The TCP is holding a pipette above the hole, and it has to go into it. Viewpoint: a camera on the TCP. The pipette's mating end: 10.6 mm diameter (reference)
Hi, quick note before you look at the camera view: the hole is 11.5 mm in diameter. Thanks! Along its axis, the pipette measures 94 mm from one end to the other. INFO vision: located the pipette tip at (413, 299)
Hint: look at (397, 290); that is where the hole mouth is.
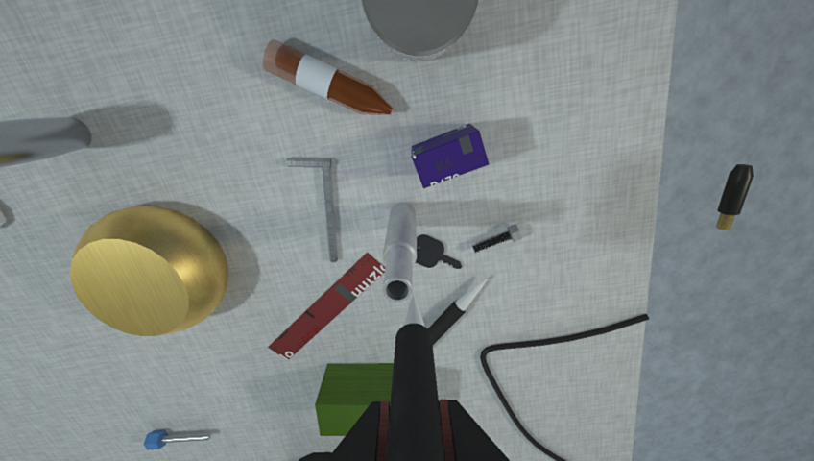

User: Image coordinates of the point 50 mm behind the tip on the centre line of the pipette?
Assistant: (414, 365)
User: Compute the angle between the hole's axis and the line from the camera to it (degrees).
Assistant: 32°
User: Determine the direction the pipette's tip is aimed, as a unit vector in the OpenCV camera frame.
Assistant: [0.00, -0.26, 0.97]
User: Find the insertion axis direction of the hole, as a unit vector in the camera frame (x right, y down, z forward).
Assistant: [0.01, -0.40, 0.92]
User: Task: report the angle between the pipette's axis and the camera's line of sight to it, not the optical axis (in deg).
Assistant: 25°
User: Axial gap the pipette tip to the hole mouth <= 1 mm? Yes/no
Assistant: no
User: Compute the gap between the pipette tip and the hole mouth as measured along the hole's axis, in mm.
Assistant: 12.7 mm
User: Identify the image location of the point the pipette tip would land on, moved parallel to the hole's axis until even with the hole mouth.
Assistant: (413, 284)
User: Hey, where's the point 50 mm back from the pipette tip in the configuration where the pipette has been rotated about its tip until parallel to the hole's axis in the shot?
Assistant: (413, 384)
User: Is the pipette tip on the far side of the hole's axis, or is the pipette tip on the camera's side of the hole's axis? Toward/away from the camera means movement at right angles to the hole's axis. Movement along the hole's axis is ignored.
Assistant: camera's side
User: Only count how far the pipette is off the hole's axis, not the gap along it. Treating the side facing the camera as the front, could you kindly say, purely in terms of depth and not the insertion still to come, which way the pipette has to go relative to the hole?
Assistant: Toward the back
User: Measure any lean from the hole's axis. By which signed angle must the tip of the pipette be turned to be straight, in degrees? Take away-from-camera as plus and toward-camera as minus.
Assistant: -9°
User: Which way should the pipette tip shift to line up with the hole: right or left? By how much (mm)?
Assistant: left, 7.7 mm
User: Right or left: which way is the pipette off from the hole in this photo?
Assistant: It's off to the right.
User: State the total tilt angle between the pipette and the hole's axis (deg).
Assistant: 9°
